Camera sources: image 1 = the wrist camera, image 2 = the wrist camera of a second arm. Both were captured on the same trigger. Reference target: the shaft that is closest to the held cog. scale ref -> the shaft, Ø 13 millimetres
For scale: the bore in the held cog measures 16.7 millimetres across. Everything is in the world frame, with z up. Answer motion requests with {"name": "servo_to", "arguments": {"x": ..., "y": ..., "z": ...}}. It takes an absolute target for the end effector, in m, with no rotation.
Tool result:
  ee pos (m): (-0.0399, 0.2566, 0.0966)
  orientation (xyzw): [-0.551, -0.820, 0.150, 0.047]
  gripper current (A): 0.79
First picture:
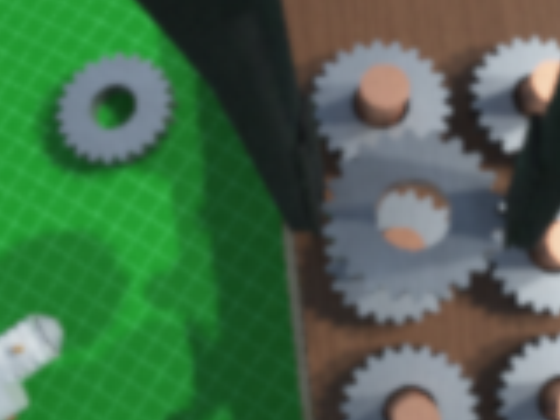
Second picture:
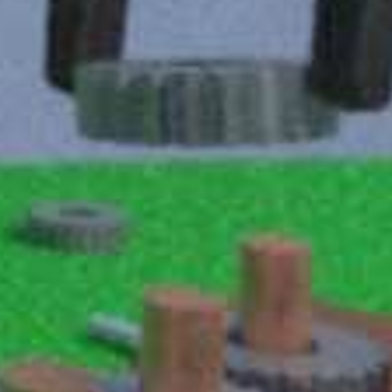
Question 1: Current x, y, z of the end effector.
(-0.0399, 0.2566, 0.0966)

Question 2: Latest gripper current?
0.79 A

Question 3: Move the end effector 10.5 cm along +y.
{"name": "servo_to", "arguments": {"x": -0.0399, "y": 0.3616, "z": 0.0966}}
